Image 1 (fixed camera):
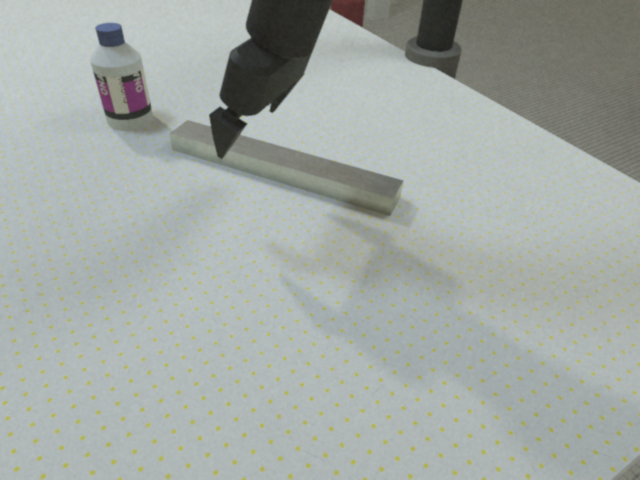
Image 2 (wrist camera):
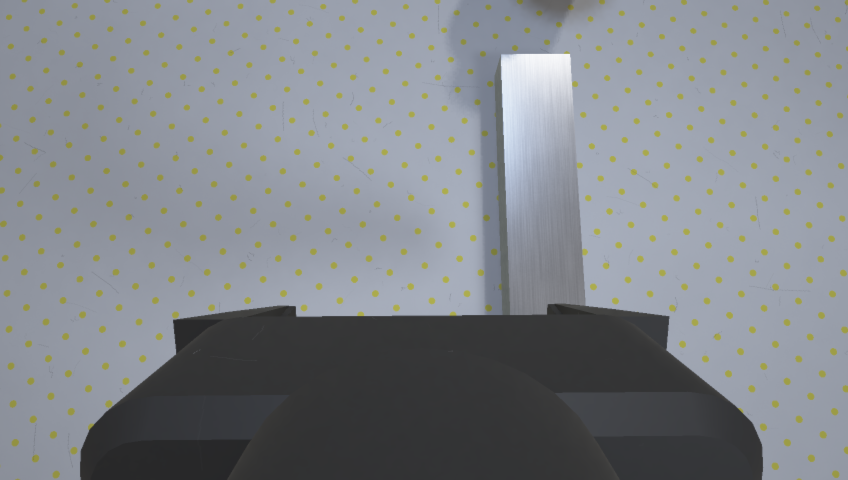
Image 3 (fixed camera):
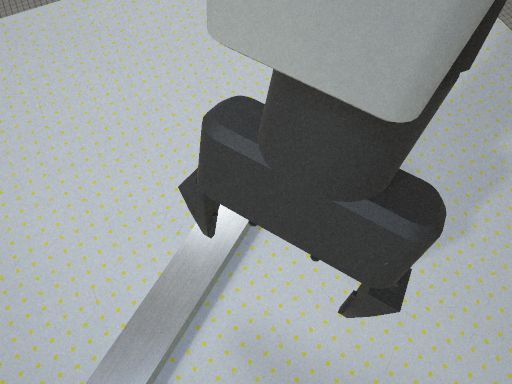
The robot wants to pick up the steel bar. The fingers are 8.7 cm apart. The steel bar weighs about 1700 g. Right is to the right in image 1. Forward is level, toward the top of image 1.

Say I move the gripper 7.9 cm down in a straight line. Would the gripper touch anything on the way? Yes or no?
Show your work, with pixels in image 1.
Path of the gripper's tip: [248, 132] to [252, 199]
Height above the table: 8.0 cm to 0.1 cm
After 5.8 cm, a finger hits the steel bar at [273, 161].
Answer: Yes
